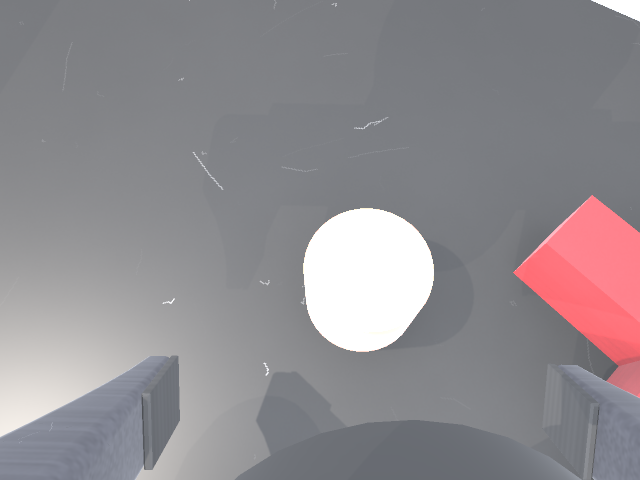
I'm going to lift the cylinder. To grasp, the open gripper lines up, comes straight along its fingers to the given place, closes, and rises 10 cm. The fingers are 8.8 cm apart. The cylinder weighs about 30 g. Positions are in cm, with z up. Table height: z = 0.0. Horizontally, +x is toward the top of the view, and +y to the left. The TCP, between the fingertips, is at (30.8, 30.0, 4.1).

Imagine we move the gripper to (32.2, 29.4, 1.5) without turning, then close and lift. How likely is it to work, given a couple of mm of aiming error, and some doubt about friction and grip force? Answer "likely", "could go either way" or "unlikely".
unlikely

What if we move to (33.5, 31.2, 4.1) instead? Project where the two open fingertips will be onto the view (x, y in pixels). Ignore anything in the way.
(140, 280) and (478, 287)

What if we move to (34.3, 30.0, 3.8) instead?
(194, 258) and (519, 264)
